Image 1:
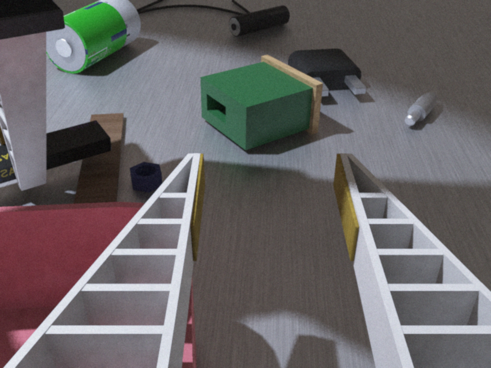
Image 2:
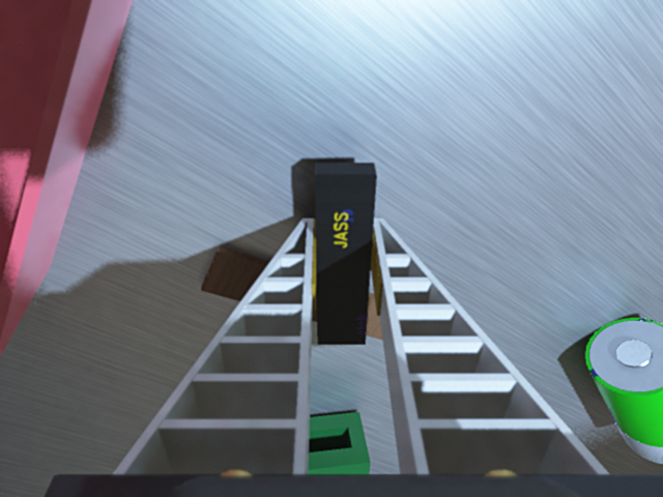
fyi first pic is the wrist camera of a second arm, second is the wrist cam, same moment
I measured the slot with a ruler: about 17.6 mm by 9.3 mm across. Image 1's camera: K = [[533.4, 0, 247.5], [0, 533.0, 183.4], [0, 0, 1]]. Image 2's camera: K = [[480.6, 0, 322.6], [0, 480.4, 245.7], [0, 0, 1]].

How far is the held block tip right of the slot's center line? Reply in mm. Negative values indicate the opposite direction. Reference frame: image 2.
3.9
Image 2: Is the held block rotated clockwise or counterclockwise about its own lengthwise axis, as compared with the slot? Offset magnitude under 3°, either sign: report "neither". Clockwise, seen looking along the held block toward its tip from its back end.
clockwise
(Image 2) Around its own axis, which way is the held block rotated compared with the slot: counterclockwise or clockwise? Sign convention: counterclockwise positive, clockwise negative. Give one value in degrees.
-7
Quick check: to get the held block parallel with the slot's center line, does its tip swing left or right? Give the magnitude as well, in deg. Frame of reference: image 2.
0°
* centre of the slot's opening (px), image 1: (216, 108)
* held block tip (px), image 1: (104, 135)
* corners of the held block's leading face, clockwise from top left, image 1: (96, 119), (110, 137), (111, 150), (98, 132)
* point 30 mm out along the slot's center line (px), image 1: (161, 123)
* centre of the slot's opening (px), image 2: (328, 439)
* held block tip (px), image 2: (341, 337)
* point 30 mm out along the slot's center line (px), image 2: (328, 390)
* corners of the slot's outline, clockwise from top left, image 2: (304, 431), (348, 426), (352, 447), (307, 453)
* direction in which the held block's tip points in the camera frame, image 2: [0.00, 0.82, 0.57]
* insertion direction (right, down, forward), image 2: [0.00, 0.82, 0.57]
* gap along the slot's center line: 57.0 mm
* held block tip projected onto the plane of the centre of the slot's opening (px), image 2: (338, 439)
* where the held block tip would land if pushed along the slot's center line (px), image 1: (212, 105)
